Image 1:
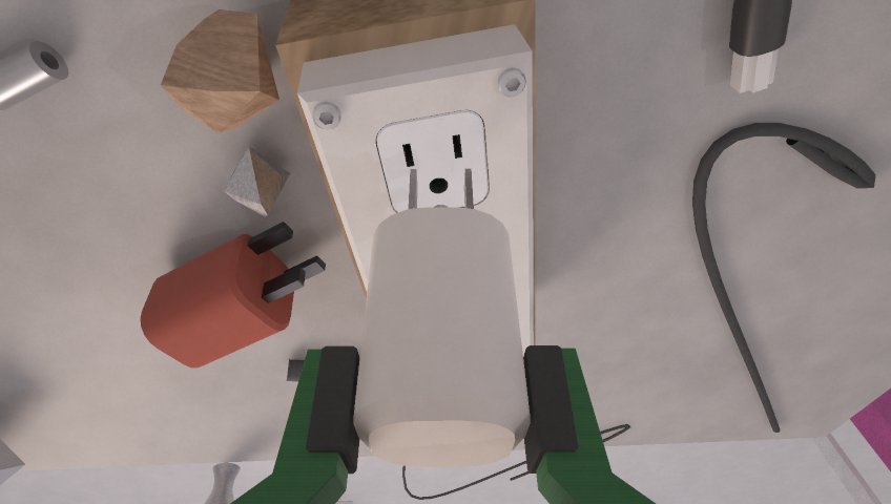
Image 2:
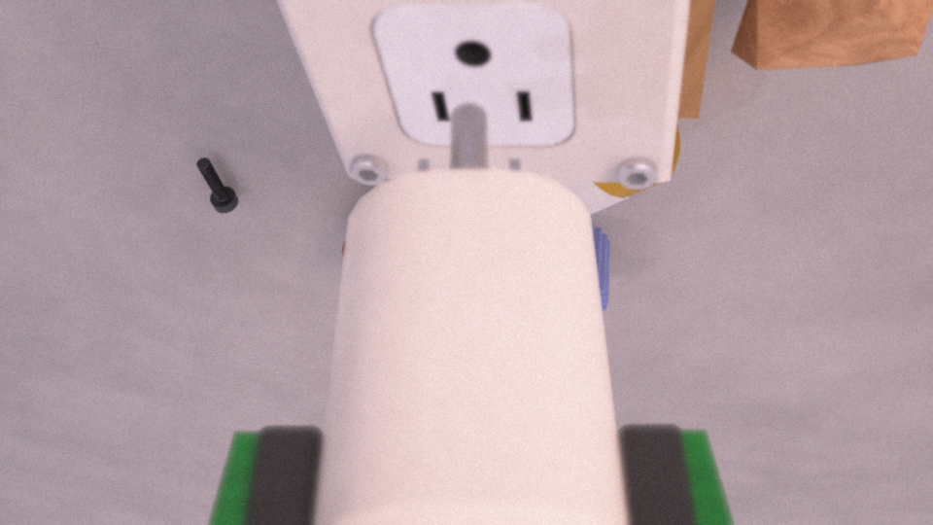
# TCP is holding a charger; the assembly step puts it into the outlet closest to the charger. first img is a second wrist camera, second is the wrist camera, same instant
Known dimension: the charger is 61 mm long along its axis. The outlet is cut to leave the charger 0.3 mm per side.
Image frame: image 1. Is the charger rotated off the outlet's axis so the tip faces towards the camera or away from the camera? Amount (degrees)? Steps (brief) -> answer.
Tip at [440, 193]
50 mm back along its center line: [441, 385]
If it were straight, that would be at [474, 363]
The difference has a component of 19.5 px away from the camera
At about 3.13 px/mm, that's 19.5 / 3.13 = 6.2 mm
Its rear end leans asin(6.2 / 50) = 7° that way, so its tip points towards the camera
Answer: towards, 7 degrees
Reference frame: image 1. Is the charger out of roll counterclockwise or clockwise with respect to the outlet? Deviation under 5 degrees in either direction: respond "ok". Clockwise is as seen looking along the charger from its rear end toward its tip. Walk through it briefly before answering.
Across its tip, its midline runs from [412, 193] to [469, 193]
Matched to the outlet, that would run from [412, 195] to [469, 190]
So it's rolled about 7° clockwise
Answer: clockwise
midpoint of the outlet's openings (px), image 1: [435, 167]
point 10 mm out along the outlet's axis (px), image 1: [440, 190]
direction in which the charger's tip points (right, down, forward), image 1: [0.00, -0.78, 0.63]
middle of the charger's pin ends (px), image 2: [469, 146]
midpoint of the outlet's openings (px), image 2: [478, 83]
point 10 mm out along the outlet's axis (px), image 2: [470, 137]
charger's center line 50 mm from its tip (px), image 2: [470, 486]
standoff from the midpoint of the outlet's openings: 11.5 mm
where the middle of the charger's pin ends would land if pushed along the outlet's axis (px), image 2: [478, 83]
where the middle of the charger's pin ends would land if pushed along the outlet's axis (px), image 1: [435, 167]
